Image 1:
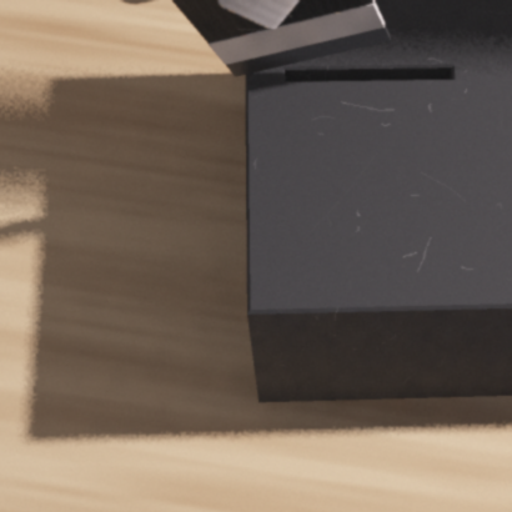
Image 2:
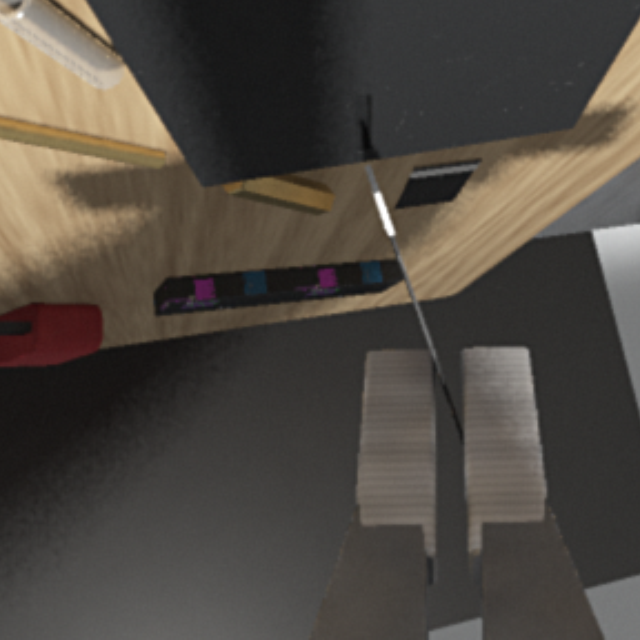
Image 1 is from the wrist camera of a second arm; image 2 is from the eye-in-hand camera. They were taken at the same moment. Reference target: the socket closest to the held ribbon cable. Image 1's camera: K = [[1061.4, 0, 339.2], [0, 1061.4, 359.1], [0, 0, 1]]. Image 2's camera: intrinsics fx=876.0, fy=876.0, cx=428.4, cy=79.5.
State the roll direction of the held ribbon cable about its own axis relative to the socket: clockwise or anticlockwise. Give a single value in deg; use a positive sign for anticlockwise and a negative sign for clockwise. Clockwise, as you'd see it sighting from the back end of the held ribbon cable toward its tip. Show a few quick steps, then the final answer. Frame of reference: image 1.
Across its tip, its midline runs from (236, 74) to (388, 38)
Matched to the socket, that would run from (236, 70) to (389, 43)
So it's rolled about 3° anticlockwise
Answer: 3
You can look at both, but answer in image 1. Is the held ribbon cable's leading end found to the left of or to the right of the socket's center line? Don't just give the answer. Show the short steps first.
Tip at (311, 56), socket at (369, 73)
Gap along the axis ≈ 3.4 mm
Pushed straight in, it lands at (311, 72)
Its miss has a component of 57.7 px to the left
Scale that way ≈ 7.35 px/mm
Offset = 57.7 / 7.35 = 7.9 mm
Answer: left
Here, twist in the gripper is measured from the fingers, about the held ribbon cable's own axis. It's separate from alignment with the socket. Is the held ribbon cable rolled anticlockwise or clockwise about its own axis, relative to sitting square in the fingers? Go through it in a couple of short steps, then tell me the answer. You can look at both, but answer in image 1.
Across its tip, its midline runs from (236, 74) to (388, 38)
Square in the fingers, that would run from (237, 81) to (387, 31)
So it's rolled about 6° clockwise
Answer: clockwise
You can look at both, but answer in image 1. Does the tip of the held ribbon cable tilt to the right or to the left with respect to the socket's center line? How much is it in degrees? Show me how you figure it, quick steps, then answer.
Tip at (311, 56)
10 mm back along its center line: (289, 22)
If it were straight, that would be at (311, 6)
The difference has a component of 21.8 px to the left
At about 8.07 px/mm, that's 21.8 / 8.07 = 2.7 mm
Its back end leans asin(2.7 / 10) = 16° that way, so its tip points to the right
Answer: right, 16°
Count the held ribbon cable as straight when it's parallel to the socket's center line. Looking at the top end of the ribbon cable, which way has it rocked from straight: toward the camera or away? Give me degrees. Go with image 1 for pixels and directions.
Toward the camera, 12°
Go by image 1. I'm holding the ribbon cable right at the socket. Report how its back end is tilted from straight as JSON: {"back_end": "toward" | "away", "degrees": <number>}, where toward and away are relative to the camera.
{"back_end": "toward", "degrees": 12}
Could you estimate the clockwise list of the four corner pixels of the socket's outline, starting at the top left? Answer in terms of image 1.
(284, 68), (452, 66), (453, 78), (285, 80)
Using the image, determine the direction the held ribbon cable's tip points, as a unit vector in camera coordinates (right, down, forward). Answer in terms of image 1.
[0.25, 0.15, 0.96]
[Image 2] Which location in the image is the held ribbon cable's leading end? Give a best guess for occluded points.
(366, 166)
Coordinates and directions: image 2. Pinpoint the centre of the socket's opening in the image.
(364, 126)
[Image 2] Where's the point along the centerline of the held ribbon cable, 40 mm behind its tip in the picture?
(457, 424)
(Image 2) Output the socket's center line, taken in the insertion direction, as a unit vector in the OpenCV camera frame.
[-0.18, -0.91, 0.38]
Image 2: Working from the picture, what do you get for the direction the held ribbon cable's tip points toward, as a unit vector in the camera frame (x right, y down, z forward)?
[-0.34, -0.94, 0.07]
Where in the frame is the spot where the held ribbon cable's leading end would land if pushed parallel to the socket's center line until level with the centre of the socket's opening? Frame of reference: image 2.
(363, 144)
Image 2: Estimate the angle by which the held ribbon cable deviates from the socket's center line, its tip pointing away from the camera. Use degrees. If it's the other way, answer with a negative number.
-17
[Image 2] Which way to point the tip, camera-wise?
Away from the camera.
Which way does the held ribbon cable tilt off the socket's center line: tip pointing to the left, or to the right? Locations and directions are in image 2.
left
